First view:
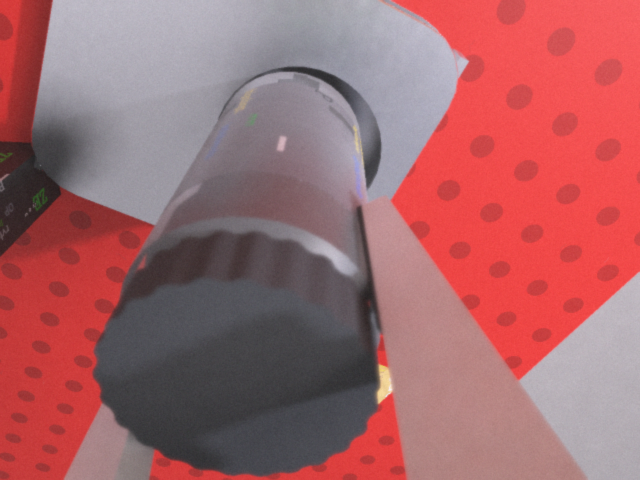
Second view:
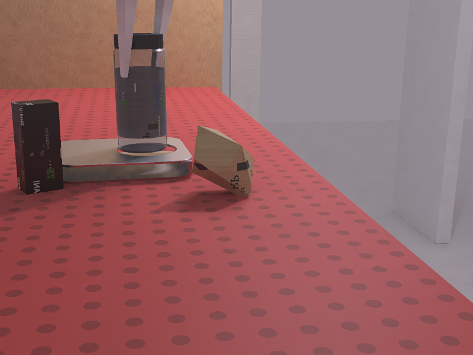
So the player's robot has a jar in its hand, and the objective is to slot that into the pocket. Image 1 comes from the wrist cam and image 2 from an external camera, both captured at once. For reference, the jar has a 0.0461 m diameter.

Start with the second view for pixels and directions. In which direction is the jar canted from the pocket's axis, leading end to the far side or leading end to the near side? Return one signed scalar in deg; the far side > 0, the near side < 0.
0
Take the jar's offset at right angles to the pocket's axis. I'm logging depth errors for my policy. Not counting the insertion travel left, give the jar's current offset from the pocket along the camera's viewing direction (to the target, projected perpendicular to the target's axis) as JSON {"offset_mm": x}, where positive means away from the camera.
{"offset_mm": 2.1}
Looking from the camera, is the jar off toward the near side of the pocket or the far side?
Far side
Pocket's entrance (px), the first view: (297, 152)
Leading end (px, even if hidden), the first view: (290, 141)
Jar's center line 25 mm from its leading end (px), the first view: (283, 173)
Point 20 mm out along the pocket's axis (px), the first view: (294, 178)
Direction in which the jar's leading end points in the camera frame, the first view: [0.03, -0.53, 0.84]
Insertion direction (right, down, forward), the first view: [0.02, -0.54, 0.84]
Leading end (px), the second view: (142, 148)
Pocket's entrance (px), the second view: (147, 149)
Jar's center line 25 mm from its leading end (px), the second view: (141, 121)
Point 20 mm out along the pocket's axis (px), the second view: (146, 128)
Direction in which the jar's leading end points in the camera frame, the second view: [0.00, 0.96, 0.26]
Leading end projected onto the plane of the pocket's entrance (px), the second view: (142, 148)
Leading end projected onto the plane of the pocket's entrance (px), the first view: (290, 141)
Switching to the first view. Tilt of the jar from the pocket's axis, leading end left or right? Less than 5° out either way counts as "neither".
neither
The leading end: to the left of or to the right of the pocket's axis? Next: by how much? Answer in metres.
0.0030 m left
